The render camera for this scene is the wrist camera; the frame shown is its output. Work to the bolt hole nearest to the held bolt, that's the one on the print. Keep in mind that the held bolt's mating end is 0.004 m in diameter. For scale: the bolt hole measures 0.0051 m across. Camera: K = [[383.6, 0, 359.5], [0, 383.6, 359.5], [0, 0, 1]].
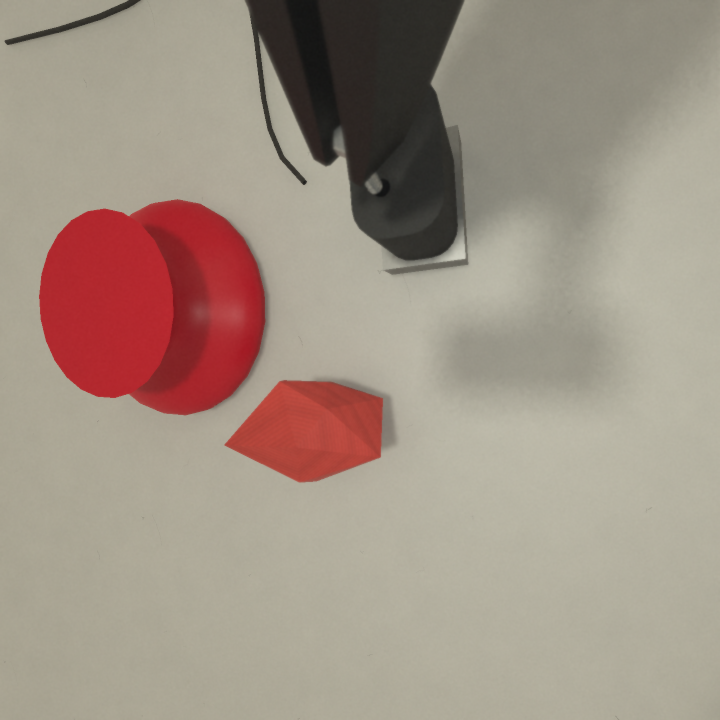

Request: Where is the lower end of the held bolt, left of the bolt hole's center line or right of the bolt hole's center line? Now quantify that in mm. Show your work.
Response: Lower end at (375, 186), bolt hole at (381, 187)
Gap along the axis ≈ 4.5 mm
Pushed straight in, it lands at (380, 192)
Its miss has a component of 1.6 px left
Scale that way ≈ 3.37 px/mm
Offset = 1.6 / 3.37 = 0.5 mm
Answer: left, 0.5 mm

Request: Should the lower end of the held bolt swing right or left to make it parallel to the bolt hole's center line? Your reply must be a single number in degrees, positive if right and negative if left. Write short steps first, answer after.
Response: Lower end at (375, 186)
10 mm back along its center line: (366, 170)
If it were straight, that would be at (363, 172)
The difference has a component of 2.9 px right
At about 3.79 px/mm, that's 2.9 / 3.79 = 0.8 mm
Its upper end leans asin(0.8 / 10) = 5° that way, so its lower end points left
Answer: 5

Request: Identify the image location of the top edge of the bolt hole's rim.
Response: (381, 178)

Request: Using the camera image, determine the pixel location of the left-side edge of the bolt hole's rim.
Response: (373, 189)

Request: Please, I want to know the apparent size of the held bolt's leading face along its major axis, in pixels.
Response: 15 px

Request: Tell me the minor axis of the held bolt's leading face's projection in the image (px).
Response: 13 px

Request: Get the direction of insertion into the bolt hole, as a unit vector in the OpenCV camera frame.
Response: [0.34, -0.07, 0.94]

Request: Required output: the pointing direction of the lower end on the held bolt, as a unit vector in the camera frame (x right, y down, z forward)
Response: [0.27, -0.04, 0.96]
